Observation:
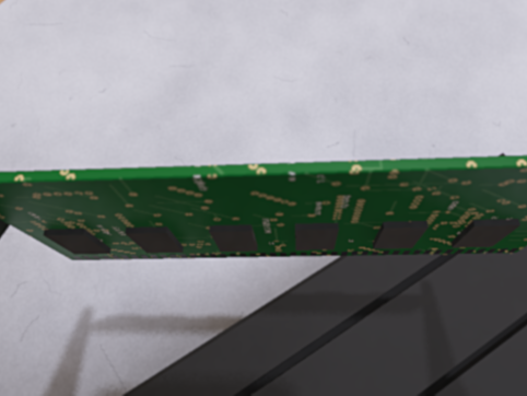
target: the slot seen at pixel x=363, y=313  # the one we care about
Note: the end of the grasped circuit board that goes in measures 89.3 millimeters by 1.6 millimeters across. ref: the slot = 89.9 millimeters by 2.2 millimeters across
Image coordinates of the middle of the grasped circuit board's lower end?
(286,252)
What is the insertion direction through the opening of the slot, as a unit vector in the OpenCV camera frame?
[0.01, 0.50, 0.86]
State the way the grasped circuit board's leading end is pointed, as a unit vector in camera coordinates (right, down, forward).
[0.09, 0.54, 0.84]
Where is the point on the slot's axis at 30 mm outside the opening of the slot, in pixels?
(390,301)
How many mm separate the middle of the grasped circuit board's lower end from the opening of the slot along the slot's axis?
Hard to tell from nearly end-on: probably 32 to 48 mm. A side view would help.
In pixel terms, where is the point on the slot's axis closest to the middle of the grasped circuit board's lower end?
(400,297)
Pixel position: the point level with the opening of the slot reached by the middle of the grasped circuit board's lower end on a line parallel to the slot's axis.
(278,279)
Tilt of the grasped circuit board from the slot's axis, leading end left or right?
right
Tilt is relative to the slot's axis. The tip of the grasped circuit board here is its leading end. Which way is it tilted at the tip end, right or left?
right
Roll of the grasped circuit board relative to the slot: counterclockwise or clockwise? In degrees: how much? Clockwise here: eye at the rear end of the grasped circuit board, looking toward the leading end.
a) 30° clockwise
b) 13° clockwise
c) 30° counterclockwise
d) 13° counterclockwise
a
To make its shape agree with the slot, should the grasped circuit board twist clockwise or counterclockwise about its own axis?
counterclockwise
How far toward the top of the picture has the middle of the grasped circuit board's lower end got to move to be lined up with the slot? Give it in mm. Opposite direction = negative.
-8.2
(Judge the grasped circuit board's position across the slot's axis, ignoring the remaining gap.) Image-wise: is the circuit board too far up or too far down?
Too far up
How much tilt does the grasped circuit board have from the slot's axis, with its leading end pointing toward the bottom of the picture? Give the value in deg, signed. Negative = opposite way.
+3
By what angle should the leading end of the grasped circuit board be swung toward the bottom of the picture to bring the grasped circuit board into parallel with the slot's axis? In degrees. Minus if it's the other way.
-3
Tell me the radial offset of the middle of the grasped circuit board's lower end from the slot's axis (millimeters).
23.4 mm
